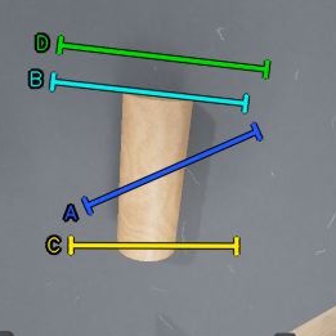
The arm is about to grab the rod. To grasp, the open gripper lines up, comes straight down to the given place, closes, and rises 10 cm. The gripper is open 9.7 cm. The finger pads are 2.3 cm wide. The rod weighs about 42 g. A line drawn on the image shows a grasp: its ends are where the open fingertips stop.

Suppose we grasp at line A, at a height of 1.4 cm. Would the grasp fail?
No
